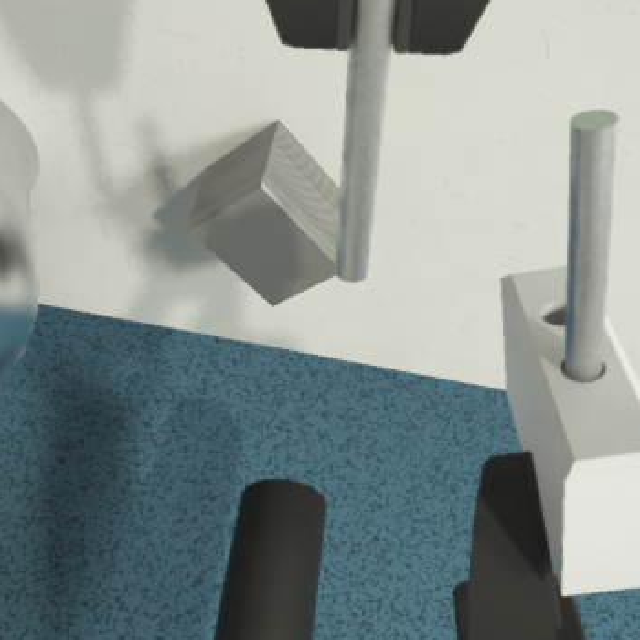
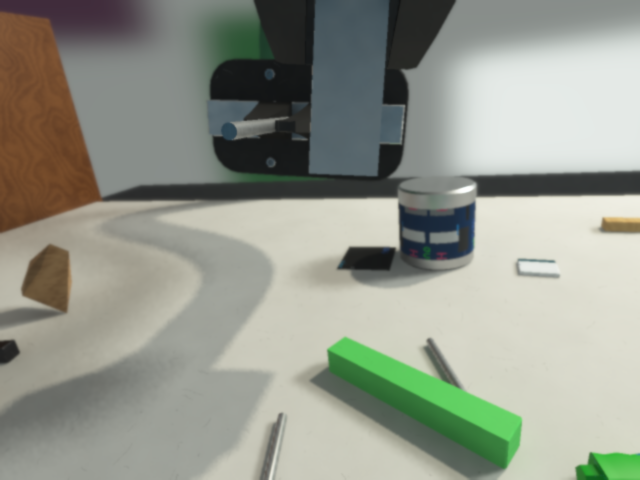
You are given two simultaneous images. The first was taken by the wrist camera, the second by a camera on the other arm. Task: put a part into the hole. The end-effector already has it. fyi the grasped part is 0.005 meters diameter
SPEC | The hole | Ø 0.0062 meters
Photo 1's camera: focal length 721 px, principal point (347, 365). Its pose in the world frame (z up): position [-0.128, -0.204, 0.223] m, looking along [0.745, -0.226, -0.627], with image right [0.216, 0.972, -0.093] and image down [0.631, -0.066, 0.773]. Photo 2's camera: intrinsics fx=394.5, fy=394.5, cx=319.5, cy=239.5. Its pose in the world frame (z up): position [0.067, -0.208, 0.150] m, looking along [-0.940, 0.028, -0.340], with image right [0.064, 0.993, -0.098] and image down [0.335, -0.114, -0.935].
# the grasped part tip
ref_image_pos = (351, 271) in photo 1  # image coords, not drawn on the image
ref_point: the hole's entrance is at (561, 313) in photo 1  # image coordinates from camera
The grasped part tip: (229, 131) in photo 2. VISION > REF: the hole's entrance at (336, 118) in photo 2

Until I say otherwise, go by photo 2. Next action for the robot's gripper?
Tilt the part's tail end 14° left and 7° down in the image, pivoting on its tip. Move the part 30.9 mm right and 2.7 mm up in the image. Then push it straight in.
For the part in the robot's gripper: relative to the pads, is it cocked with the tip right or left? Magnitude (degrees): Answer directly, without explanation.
0°
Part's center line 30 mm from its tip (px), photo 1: (367, 85)
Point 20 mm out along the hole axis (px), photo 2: (332, 124)
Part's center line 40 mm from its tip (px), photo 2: (272, 125)
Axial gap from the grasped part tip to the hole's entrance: 11.2 mm
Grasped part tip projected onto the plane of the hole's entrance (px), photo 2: (220, 128)
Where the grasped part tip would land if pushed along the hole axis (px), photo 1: (363, 328)
